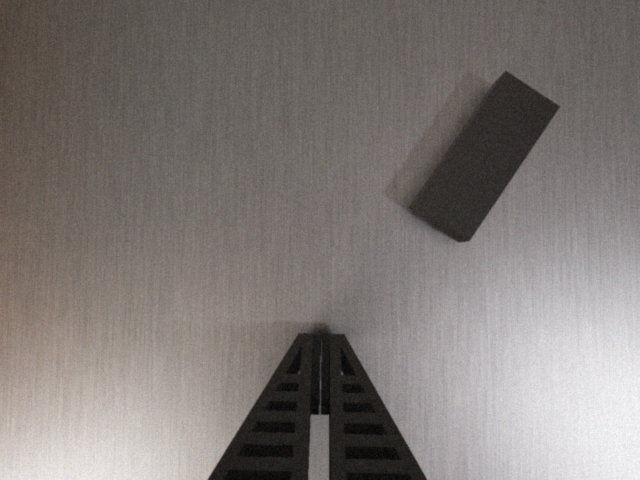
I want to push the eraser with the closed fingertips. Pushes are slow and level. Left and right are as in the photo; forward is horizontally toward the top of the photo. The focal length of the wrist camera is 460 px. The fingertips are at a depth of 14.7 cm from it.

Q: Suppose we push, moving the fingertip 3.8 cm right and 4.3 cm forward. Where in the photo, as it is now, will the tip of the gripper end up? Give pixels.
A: (438, 207)

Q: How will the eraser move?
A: It slides along with almost no turn.
